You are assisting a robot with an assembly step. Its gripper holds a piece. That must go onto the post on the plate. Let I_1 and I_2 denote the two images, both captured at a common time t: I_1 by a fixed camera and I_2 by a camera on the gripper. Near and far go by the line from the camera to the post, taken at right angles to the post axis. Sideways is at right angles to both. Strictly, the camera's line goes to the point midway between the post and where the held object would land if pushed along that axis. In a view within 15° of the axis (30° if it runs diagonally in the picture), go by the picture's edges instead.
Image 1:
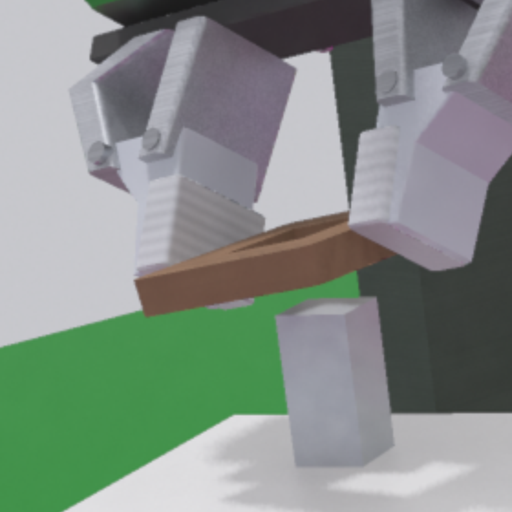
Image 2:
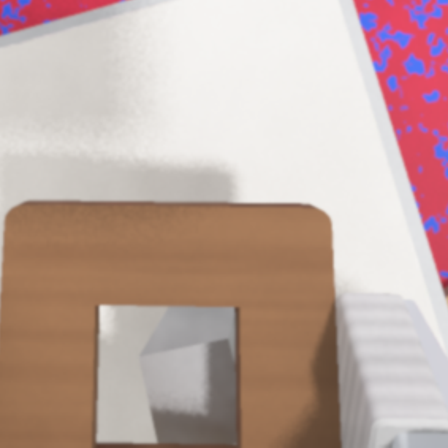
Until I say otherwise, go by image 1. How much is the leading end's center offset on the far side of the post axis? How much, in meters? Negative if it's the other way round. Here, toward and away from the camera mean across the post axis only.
-0.007
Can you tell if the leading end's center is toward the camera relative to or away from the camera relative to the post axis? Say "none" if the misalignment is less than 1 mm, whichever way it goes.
Toward
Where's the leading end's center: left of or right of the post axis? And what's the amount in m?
Left, 0.002 m
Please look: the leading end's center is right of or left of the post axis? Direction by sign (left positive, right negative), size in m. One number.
0.002
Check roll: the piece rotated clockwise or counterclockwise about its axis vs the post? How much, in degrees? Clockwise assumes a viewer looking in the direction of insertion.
Clockwise, 14°
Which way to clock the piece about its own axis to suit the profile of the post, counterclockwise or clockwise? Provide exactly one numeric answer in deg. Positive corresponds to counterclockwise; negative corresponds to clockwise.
14
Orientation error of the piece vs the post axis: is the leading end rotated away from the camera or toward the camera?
Toward
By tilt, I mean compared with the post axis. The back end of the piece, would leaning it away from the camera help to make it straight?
No
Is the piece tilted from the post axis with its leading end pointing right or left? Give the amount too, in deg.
Right, 9°
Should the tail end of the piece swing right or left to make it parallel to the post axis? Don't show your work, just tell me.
Right
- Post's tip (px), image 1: (326, 306)
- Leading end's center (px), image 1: (308, 270)
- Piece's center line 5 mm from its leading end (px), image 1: (300, 244)
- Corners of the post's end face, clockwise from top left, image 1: (275, 315), (308, 298), (376, 297), (344, 314)
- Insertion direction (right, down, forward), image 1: [0.09, 0.96, 0.25]
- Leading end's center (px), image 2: (166, 367)
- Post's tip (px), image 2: (194, 397)
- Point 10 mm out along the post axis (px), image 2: (184, 428)
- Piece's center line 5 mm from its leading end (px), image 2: (166, 379)
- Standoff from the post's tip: 0.008 m
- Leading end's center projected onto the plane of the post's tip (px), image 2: (176, 347)
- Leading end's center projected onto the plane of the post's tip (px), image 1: (313, 315)
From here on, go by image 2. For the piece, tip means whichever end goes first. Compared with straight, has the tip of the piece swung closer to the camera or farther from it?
farther
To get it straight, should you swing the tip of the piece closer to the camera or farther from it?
closer
